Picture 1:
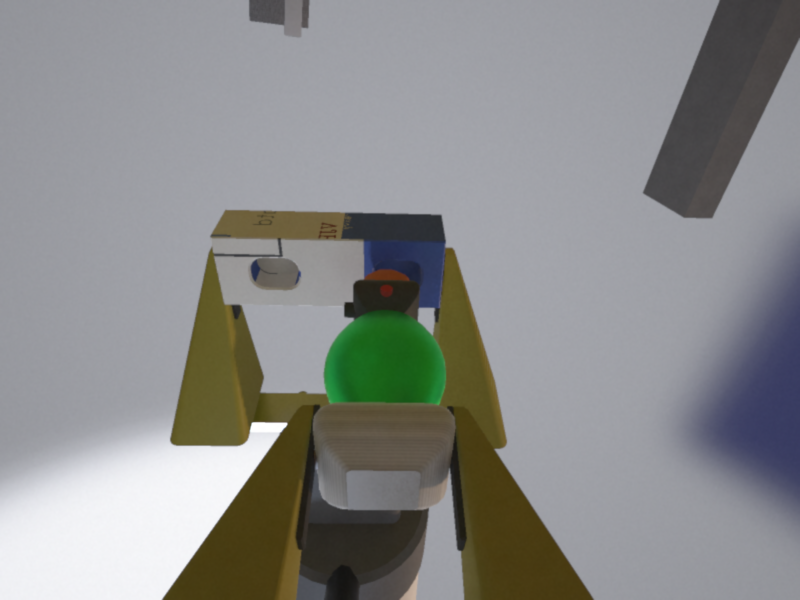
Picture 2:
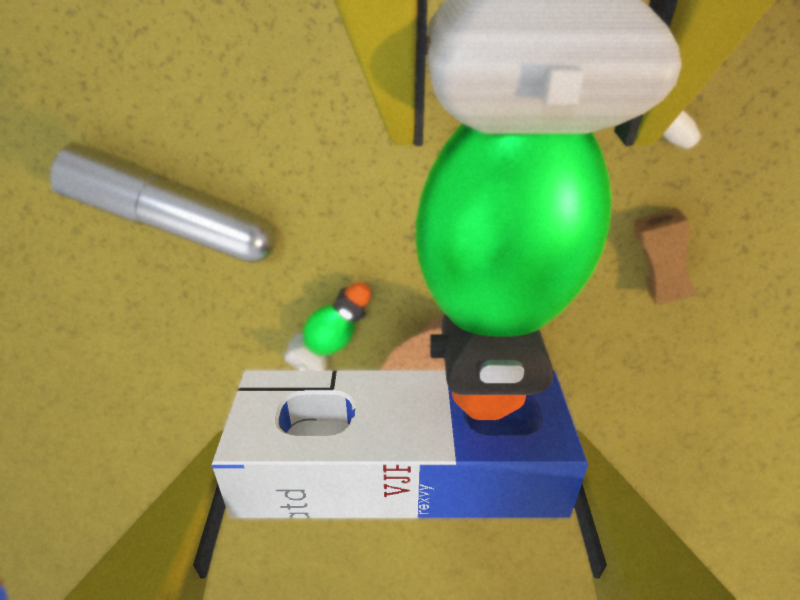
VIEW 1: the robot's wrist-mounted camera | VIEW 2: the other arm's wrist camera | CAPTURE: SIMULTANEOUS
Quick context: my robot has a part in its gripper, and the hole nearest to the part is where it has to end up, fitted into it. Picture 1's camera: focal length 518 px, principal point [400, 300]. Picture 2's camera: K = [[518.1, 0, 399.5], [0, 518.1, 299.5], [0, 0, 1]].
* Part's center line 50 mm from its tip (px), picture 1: [384, 415]
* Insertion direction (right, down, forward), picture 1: [-0.01, -0.59, 0.81]
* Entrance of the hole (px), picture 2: [502, 412]
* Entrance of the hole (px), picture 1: [397, 276]

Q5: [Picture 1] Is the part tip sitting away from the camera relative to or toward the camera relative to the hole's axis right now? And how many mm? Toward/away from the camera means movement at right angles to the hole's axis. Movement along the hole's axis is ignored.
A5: Toward, 0.2 mm
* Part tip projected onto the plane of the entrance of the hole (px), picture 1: [386, 275]

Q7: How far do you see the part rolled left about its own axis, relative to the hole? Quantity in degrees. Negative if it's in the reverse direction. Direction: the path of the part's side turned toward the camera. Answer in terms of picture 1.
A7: 0
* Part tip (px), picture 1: [386, 276]
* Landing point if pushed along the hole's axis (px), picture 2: [484, 411]
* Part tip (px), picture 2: [485, 409]

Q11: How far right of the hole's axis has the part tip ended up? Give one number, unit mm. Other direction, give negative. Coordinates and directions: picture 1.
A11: -3.1

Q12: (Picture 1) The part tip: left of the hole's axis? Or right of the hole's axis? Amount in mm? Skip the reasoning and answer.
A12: Left, 3.1 mm
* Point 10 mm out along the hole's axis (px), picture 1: [398, 297]
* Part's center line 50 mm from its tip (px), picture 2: [523, 137]
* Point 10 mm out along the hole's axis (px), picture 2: [508, 372]
